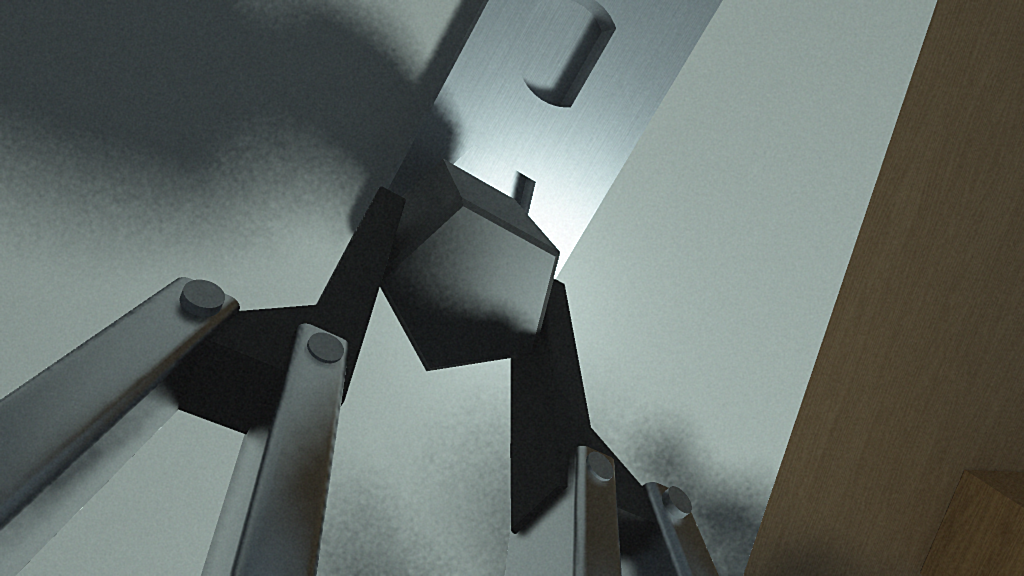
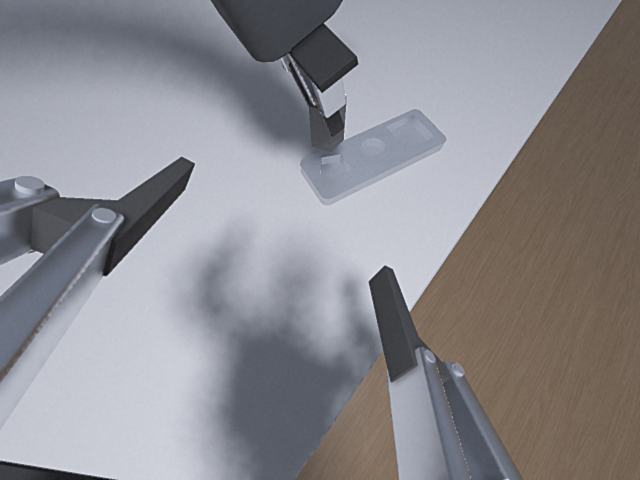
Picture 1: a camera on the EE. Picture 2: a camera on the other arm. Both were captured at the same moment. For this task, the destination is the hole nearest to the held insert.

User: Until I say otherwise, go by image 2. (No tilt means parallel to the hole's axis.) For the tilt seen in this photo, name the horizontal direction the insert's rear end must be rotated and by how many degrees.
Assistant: Right, 3°
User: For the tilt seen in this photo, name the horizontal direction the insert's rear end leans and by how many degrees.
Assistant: Left, 3°
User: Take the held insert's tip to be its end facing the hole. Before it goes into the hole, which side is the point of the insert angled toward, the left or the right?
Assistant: It's angled toward the right.
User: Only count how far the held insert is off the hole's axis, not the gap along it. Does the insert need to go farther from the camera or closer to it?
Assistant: Closer to the camera, by 6.7 mm.
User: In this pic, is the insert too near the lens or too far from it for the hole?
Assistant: Too far
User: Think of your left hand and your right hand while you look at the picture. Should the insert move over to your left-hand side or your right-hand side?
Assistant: It should move over to the right-hand side.
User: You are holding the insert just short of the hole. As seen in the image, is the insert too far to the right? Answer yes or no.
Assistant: No
